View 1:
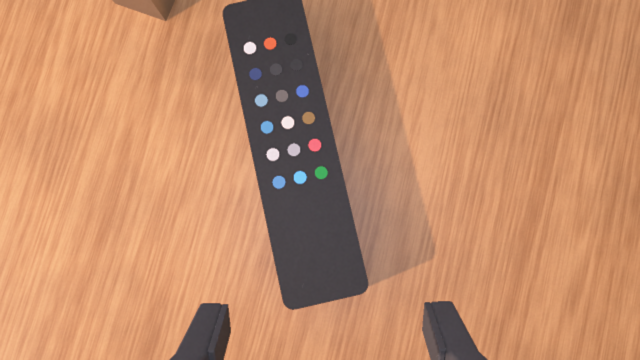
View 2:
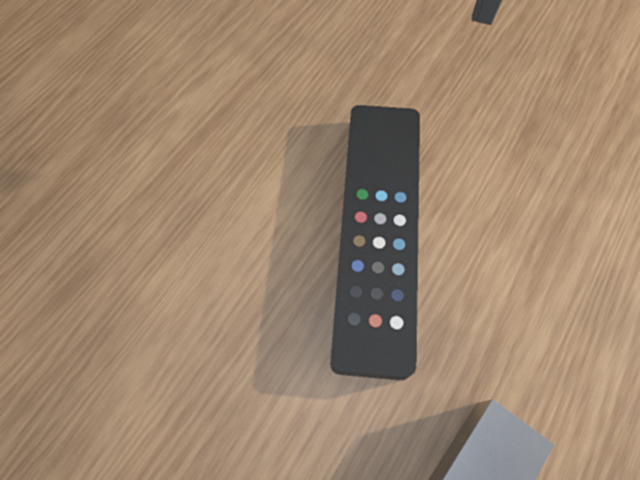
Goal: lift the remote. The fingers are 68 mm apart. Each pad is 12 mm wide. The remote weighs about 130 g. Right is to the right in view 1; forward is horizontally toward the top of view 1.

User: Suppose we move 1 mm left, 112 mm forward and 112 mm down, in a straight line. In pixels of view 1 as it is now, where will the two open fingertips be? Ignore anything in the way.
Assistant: (268, 102) and (378, 101)

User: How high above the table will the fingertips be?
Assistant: -4 mm

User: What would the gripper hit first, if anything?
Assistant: The remote
